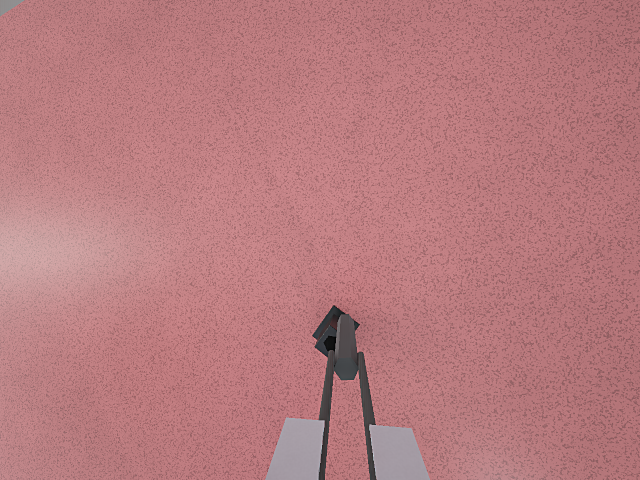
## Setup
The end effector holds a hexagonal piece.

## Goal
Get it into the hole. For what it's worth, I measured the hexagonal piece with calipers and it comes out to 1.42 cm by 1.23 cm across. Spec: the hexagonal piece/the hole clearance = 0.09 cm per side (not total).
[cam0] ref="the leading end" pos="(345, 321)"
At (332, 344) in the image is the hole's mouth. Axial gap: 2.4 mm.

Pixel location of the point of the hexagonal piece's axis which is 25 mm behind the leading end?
(345, 331)
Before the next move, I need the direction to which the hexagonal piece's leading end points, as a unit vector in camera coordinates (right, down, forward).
[0.13, 0.00, 0.99]
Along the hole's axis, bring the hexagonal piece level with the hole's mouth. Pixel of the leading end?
(345, 320)
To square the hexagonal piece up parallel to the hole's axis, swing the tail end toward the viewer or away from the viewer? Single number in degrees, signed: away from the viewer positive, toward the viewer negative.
-1
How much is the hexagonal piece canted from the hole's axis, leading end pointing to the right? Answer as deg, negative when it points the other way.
-3
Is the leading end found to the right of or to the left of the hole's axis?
right
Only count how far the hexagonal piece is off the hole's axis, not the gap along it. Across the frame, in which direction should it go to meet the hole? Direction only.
left
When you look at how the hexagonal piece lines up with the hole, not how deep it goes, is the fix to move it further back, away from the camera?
Yes
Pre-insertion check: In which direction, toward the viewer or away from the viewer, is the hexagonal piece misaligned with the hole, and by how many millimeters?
Toward the viewer, 23.7 mm
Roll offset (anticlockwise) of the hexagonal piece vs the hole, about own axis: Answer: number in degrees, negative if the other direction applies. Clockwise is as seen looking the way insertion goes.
12
